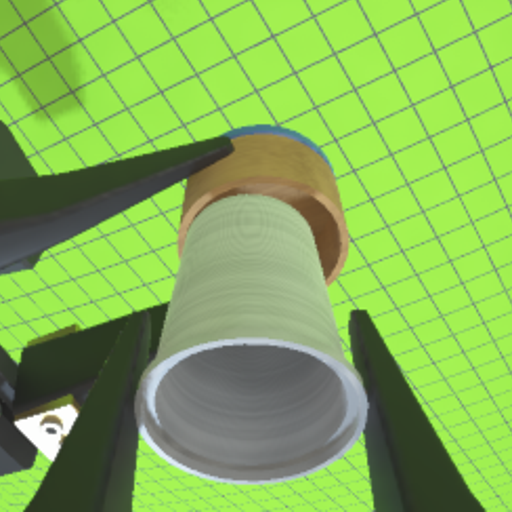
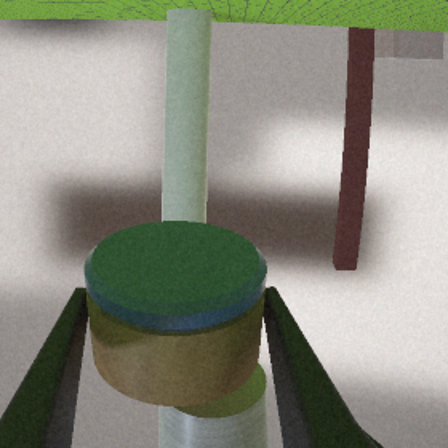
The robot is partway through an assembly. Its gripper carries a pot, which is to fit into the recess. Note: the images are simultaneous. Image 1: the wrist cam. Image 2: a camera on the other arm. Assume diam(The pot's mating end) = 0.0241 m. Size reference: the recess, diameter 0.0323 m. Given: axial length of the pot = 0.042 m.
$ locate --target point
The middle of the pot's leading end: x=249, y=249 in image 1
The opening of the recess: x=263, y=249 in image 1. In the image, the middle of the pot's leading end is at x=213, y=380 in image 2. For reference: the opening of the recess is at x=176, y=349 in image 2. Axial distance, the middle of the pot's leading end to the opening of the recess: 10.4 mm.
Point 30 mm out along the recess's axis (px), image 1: x=267, y=353
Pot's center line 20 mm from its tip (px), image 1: x=250, y=318
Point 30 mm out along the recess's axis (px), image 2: x=177, y=435
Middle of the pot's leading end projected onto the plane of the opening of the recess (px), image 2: x=214, y=347
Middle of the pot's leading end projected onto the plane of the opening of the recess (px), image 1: x=249, y=218
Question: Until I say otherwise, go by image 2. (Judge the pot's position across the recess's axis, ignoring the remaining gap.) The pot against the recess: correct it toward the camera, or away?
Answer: toward the camera
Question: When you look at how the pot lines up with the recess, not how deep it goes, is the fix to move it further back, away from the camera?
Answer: No
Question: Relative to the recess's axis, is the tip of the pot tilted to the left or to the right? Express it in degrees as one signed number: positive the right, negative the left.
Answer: -3
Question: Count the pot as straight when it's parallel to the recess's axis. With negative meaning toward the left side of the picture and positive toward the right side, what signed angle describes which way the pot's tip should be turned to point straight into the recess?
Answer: +3°
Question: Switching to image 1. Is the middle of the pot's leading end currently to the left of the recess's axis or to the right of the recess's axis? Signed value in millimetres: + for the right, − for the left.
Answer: -3
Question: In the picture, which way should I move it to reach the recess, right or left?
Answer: right
